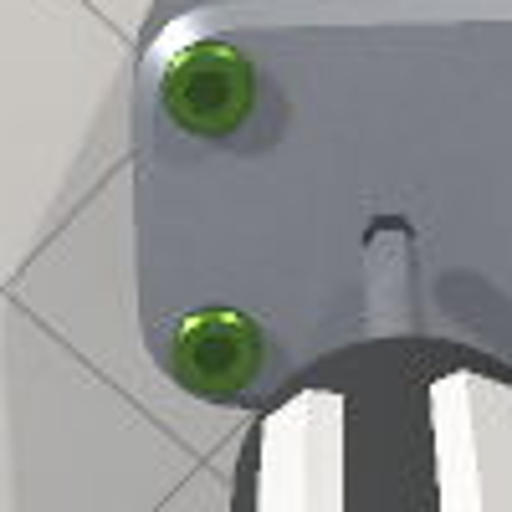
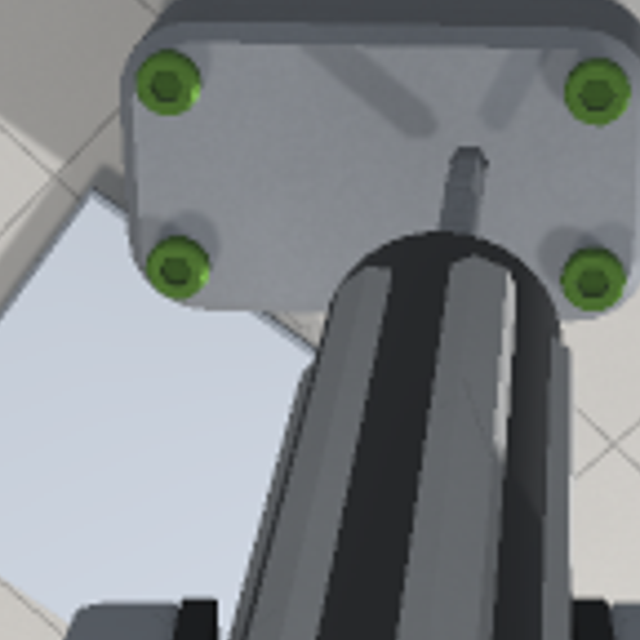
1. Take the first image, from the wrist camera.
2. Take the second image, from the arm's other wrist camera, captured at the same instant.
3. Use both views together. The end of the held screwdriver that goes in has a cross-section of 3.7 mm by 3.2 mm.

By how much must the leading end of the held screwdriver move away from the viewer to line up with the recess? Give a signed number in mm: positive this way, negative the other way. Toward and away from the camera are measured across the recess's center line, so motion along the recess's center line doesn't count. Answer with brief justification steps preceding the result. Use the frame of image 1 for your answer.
Image 1: tip at [391, 252], recess at [388, 238]
Image 2: tip at [466, 173], recess at [468, 163]
Let g be the gap along the axis, d the offset away from image 1's camera, and s the offset to the right in image 1
s ≈ 0.0 mm
In image 1 it looks 1.0 mm out along the axis: 0.32 g + 0.95 d = 1.0
In image 2 it looks 1.0 mm out along the axis: 0.33 g - 0.86 d + 0.39 s = 1.0
Solving: g = 3.1 mm, d = 0.0 mm
So: 0.0
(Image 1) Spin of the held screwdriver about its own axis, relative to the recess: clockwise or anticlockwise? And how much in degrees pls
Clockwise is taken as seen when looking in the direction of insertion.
clockwise, 1 deg
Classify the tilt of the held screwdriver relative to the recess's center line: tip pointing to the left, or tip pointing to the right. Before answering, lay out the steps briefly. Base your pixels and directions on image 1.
Tip at [391, 252]
30 mm back along its center line: [400, 415]
If it were straight, that would be at [421, 414]
The difference has a component of 20.8 px to the left
At about 17.17 px/mm, that's 20.8 / 17.17 = 1.2 mm
Its tail end leans asin(1.2 / 30) = 2° that way, so its tip points to the right
So: right
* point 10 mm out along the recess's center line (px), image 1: [397, 285]
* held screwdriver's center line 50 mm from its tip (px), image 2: [436, 383]
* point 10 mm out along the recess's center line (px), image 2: [459, 197]
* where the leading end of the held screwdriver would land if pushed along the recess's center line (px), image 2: [469, 163]
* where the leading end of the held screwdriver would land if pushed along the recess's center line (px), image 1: [388, 238]
